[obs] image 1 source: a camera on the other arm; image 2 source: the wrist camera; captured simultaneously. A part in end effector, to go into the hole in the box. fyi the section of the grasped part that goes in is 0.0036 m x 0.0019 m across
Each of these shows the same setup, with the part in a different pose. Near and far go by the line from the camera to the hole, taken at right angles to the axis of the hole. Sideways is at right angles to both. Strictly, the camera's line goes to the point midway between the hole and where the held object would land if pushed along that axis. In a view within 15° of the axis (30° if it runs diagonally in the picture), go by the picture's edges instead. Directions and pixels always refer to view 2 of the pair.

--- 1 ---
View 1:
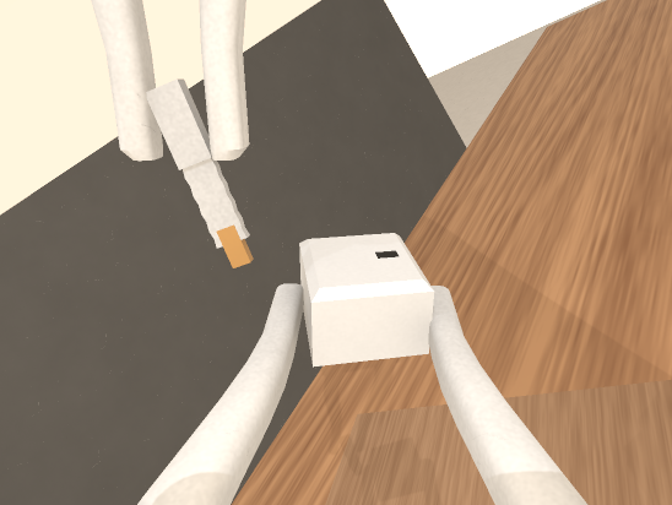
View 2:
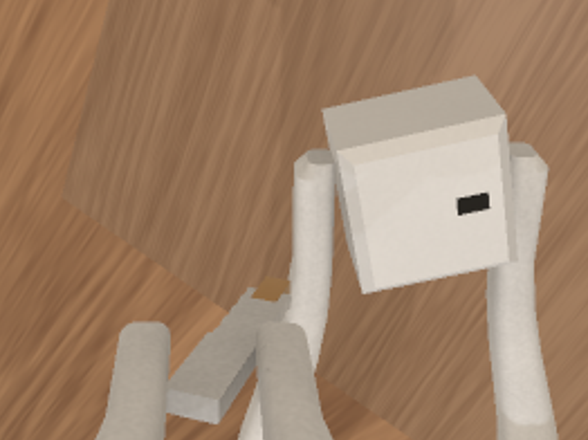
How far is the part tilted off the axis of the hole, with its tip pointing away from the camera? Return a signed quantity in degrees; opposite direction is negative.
17.6

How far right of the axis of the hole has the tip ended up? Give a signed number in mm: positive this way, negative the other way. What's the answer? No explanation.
-28.7

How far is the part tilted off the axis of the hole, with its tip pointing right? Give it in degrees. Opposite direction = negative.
16.6

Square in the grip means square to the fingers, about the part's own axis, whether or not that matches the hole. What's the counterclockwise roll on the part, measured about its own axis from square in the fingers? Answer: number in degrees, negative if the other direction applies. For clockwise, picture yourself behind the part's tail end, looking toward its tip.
-1.7

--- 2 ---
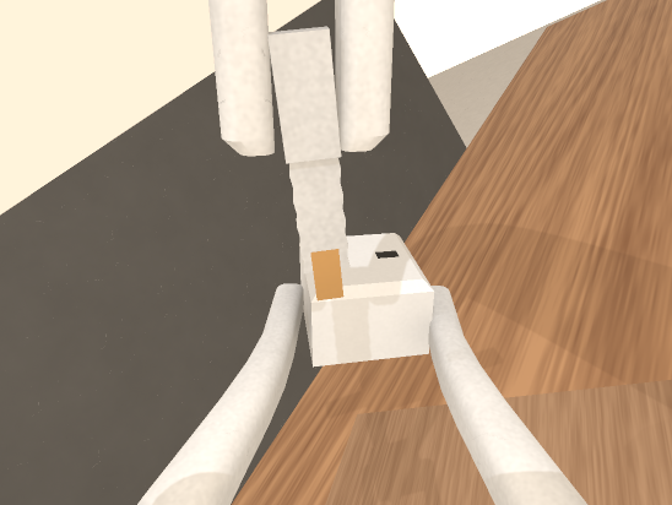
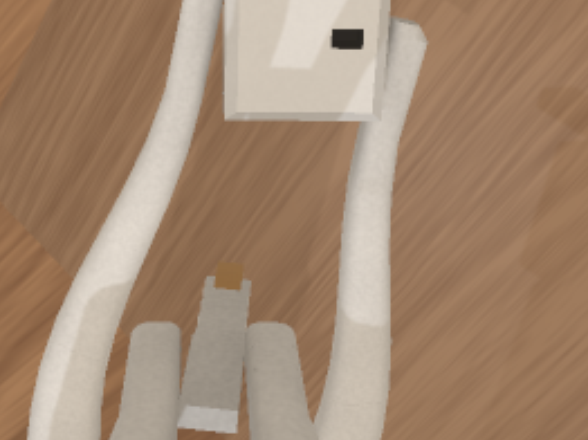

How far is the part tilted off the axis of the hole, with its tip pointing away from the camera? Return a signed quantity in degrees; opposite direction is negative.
-0.4

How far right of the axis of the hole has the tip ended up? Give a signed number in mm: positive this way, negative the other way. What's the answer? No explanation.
-23.4

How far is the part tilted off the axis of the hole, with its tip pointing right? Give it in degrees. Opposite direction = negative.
5.9

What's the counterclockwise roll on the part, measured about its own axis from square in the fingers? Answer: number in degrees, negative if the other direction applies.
-3.4
